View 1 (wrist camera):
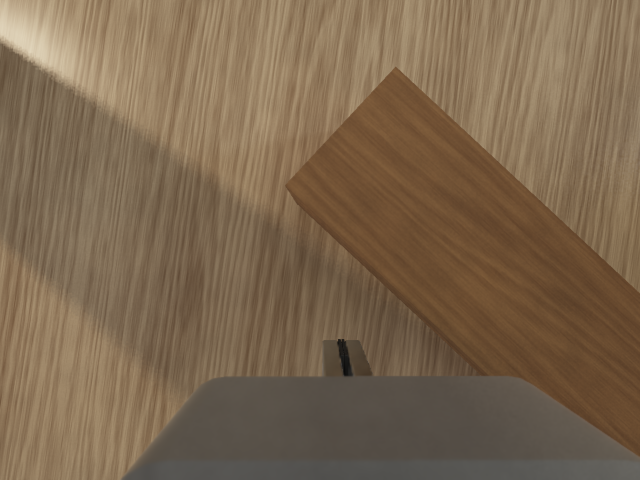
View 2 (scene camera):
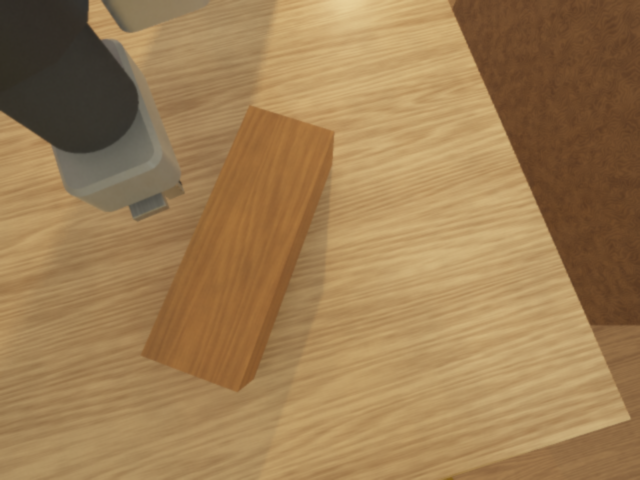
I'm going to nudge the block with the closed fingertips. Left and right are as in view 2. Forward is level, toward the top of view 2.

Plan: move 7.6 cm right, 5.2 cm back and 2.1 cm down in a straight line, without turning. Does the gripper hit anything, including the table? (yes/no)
yes
